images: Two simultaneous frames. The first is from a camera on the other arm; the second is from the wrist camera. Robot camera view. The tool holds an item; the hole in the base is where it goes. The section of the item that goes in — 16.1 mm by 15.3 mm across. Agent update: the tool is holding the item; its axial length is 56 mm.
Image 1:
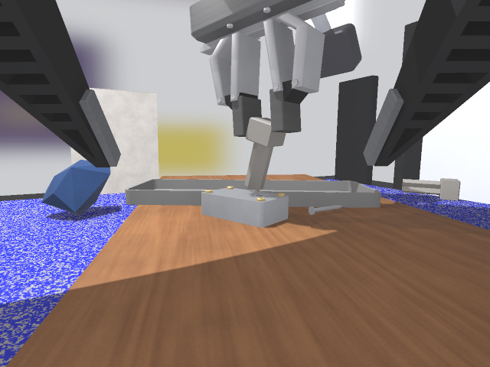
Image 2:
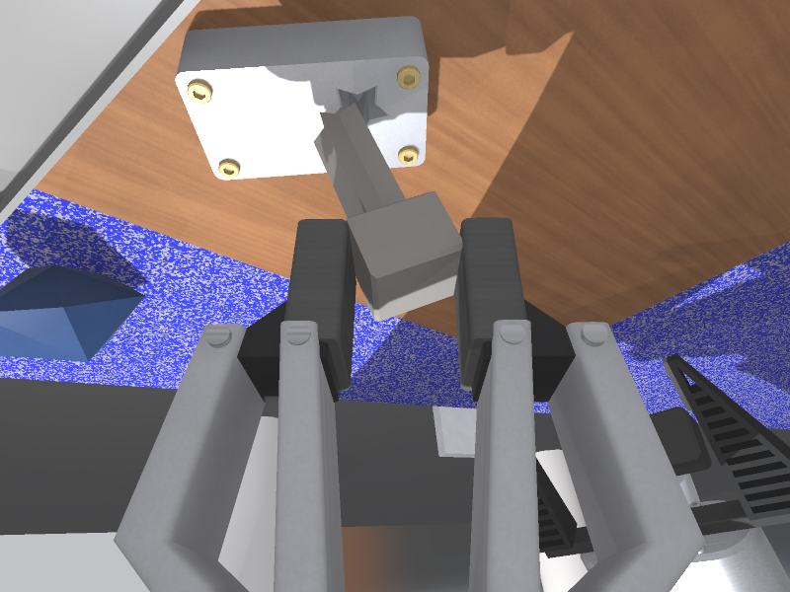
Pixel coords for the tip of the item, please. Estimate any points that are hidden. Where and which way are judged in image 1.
(253, 187)

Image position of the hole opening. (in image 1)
(259, 195)

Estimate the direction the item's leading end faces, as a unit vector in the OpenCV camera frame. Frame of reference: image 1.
[-0.20, 0.92, 0.35]

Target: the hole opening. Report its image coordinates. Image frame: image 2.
(358, 110)

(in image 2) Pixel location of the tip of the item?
(339, 127)

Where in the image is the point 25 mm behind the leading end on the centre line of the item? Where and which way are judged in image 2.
(370, 190)

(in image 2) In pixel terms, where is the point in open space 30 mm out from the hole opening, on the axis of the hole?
(364, 187)

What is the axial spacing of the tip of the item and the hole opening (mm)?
6 mm

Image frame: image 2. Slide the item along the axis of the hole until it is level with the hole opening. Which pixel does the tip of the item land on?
(339, 113)

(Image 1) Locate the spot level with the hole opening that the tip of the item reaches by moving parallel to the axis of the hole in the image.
(253, 194)

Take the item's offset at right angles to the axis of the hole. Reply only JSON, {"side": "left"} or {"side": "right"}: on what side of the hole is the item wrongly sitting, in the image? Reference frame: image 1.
{"side": "left"}

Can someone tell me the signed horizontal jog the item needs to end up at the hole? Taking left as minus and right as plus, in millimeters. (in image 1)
+5 mm

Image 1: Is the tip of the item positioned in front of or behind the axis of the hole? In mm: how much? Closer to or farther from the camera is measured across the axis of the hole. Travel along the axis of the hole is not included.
behind, 3 mm

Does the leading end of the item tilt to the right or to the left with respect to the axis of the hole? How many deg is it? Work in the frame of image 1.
left, 12°

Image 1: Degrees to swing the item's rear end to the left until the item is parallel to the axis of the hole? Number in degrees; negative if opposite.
12

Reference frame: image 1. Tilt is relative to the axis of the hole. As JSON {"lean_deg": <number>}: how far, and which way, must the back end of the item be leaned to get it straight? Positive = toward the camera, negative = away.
{"lean_deg": -12}

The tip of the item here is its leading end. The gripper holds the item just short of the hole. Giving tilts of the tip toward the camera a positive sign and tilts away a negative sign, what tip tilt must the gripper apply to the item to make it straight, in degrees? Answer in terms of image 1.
+12°
